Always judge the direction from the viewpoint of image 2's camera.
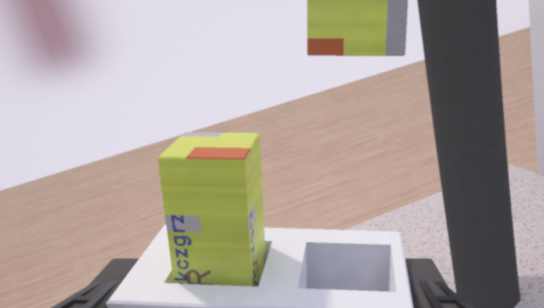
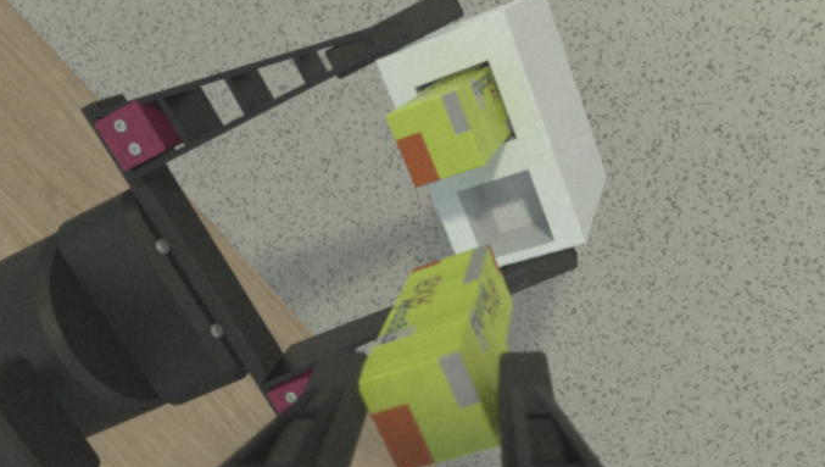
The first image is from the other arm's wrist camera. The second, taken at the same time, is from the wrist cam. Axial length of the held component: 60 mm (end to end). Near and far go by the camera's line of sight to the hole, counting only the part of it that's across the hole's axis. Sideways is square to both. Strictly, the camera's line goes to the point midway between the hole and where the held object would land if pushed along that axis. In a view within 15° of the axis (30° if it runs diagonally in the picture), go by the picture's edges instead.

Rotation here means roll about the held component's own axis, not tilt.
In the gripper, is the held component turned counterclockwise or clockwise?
counterclockwise
